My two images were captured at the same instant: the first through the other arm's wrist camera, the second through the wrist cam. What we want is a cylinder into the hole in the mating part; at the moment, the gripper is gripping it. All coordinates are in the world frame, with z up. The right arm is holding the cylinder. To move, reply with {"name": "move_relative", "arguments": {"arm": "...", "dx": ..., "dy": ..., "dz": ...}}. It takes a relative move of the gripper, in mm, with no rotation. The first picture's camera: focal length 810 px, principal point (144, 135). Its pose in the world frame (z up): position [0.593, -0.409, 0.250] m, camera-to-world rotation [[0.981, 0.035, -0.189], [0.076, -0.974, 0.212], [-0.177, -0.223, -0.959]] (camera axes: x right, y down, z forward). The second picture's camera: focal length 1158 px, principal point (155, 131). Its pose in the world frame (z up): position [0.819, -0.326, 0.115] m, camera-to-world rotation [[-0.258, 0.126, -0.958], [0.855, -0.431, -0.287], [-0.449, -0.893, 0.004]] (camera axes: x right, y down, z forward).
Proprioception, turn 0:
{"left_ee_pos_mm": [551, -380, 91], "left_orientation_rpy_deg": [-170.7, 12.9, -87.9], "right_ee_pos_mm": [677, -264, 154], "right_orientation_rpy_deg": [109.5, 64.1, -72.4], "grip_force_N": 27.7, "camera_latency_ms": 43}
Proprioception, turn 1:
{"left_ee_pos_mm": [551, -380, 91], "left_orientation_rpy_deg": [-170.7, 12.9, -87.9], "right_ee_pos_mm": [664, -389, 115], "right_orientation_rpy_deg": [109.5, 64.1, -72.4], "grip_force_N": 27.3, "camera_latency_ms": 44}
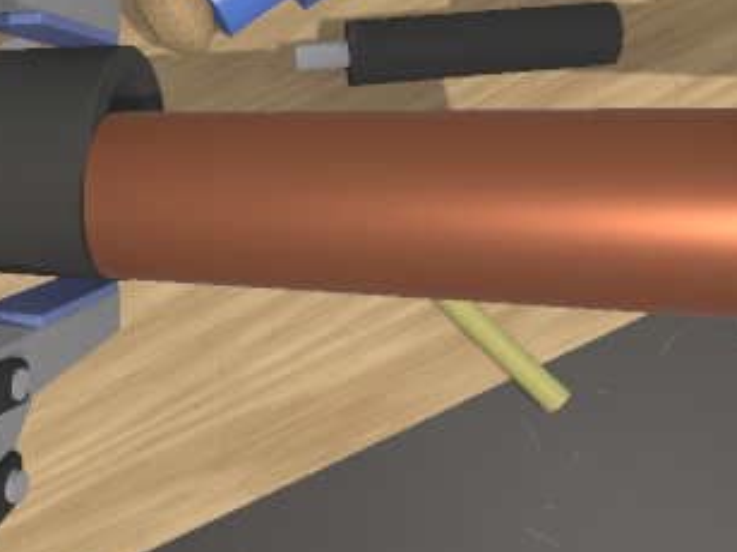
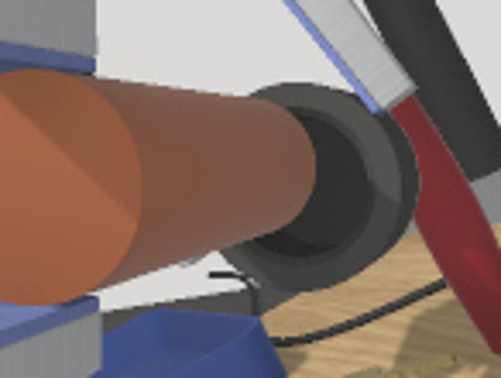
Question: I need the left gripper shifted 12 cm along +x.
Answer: {"name": "move_relative", "arguments": {"arm": "left", "dx": 120, "dy": 0, "dz": 0}}
